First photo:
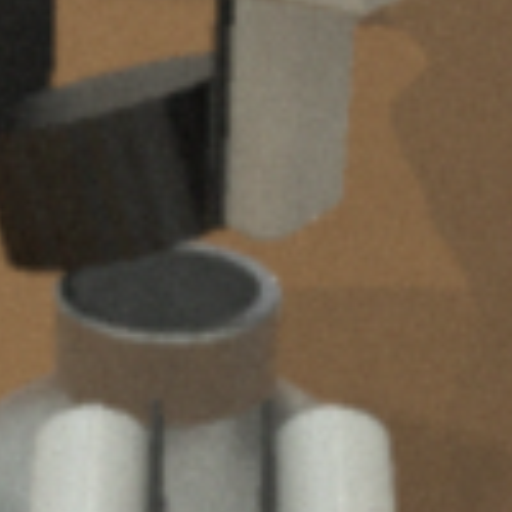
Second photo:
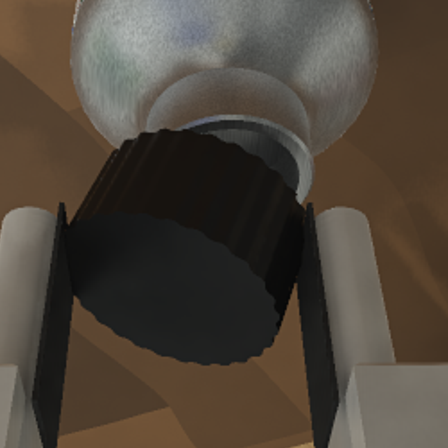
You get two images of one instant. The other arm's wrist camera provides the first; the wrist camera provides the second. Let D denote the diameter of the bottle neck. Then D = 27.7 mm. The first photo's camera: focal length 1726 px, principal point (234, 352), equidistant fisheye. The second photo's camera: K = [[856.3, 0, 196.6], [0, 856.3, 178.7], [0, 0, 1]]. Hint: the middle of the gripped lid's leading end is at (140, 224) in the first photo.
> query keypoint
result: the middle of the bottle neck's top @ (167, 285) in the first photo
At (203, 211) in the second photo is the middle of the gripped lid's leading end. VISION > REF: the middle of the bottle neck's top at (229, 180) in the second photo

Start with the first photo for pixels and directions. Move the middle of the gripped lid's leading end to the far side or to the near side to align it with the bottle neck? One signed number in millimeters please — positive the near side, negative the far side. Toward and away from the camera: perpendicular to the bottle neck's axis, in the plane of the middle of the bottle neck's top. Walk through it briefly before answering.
The first photo: leading end at (140, 224), bottle neck at (167, 285)
The second photo: leading end at (203, 211), bottle neck at (229, 180)
Let g be the gap along the axis, d the offset away from the first photo's camera, and s the offset to the right in the first photo
s ≈ -3.5 mm
In the first photo it looks 7.3 mm out along the axis: 0.9 g + 0.43 d = 7.3
In the second photo it looks 4.6 mm out along the axis: 0.72 g - 0.6 d - 0.34 s = 4.6
Solving: g = 6.9 mm, d = 2.6 mm
Answer: +2.6
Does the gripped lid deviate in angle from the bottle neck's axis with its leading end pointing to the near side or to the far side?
Near side
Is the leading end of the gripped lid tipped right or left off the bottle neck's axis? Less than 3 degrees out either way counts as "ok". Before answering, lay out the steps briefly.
Leading end at (140, 224)
10 mm back along its center line: (119, 145)
If it were straight, that would be at (142, 147)
The difference has a component of 23.9 px left
At about 8.4 px/mm, that's 23.9 / 8.4 = 2.8 mm
Its back end leans asin(2.8 / 10) = 16° that way, so its leading end points right
Answer: Right
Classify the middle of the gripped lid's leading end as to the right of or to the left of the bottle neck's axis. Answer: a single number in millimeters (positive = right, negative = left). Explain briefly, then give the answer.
Leading end at (140, 224), bottle neck at (167, 285)
Gap along the axis ≈ 6.9 mm
Pushed straight on, it lands at (139, 275)
Its miss has a component of 28.4 px left
Scale that way ≈ 8.2 px/mm
Offset = 28.4 / 8.2 = 3.5 mm
Answer: -3.5
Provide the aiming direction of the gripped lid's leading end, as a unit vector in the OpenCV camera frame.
[0.25, 0.92, 0.30]
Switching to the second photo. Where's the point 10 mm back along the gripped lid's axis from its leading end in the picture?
(181, 259)
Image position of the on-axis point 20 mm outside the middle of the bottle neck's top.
(234, 279)
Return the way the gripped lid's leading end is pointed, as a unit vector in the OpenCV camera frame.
[0.33, -0.68, 0.65]
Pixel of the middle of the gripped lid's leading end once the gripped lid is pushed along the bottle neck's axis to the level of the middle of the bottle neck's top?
(202, 179)
